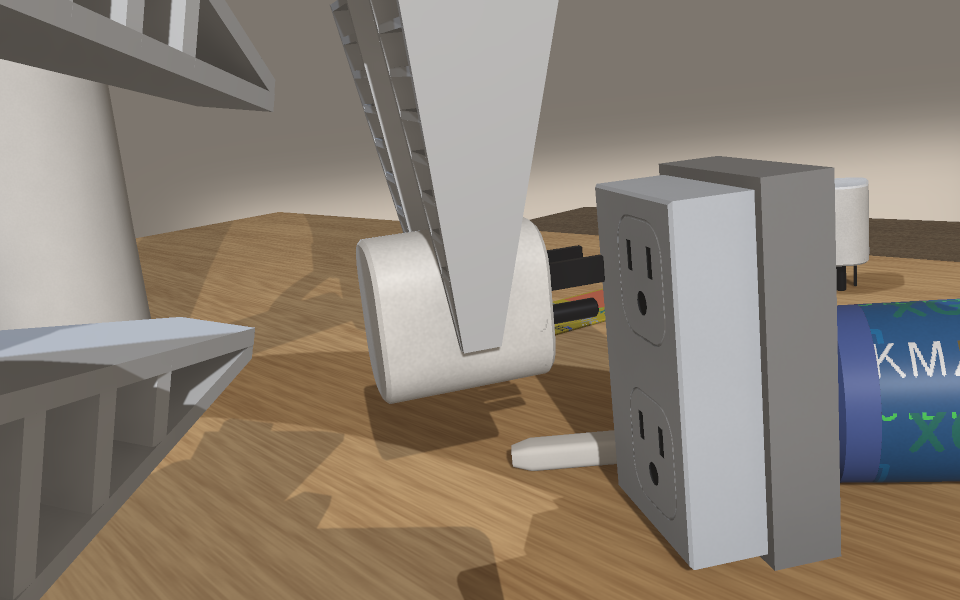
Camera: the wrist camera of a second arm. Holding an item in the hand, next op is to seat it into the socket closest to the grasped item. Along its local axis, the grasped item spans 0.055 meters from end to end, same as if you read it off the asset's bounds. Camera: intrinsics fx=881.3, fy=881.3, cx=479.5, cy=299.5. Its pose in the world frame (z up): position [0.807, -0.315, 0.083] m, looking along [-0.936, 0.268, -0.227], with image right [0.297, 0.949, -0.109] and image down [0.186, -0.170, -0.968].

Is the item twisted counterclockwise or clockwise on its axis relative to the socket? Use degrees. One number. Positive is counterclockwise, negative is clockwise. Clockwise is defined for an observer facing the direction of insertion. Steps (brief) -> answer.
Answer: Across its tip, its midline runs from (591, 250) to (596, 315)
Matched to the socket, that would run from (591, 250) to (596, 316)
So it's rolled about 2° clockwise
=> -2

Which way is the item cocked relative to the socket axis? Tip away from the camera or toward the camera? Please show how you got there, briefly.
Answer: If it were straight, the item would be seen about 73° from end-on
It's seen about 68° from end-on
Its back end leans 73 - 68 = 5° toward the camera, so its tip points away from the camera
=> away

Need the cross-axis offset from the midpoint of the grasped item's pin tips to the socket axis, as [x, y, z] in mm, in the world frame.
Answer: [1.5, -0.2, -0.5]

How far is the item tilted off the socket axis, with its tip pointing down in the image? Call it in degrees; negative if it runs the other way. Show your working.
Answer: Tip at (594, 283)
50 mm back along its center line: (390, 318)
If it were straight, that would be at (388, 315)
The difference has a component of 4.1 px down in the image
At about 4.37 px/mm, that's 4.1 / 4.37 = 0.9 mm
Its back end leans asin(0.9 / 50) = 1° that way, so its tip points up in the image
=> -1

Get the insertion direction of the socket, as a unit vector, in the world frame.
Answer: [0.10, 0.99, 0.00]

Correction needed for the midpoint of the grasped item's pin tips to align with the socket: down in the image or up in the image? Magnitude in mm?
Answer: down, 0.8 mm

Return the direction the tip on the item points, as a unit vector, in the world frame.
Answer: [0.03, 1.00, 0.00]

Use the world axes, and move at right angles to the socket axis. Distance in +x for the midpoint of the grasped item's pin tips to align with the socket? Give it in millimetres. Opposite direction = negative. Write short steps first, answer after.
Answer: Move down in the image ≈ 0.8 mm, along [0.23, -0.02, -0.97]
Move away from the camera ≈ -1.4 mm, along [-0.97, 0.10, -0.23]
x: 0.8 × 0.23 + -1.4 × -0.97 = 1.5 mm
=> 1.5
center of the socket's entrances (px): (640, 279)
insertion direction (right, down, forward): [0.97, -0.15, 0.17]
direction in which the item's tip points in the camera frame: [0.96, -0.17, 0.24]
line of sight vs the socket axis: 70°
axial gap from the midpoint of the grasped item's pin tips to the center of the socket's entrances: 11.2 mm
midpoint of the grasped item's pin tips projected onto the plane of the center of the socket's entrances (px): (637, 276)
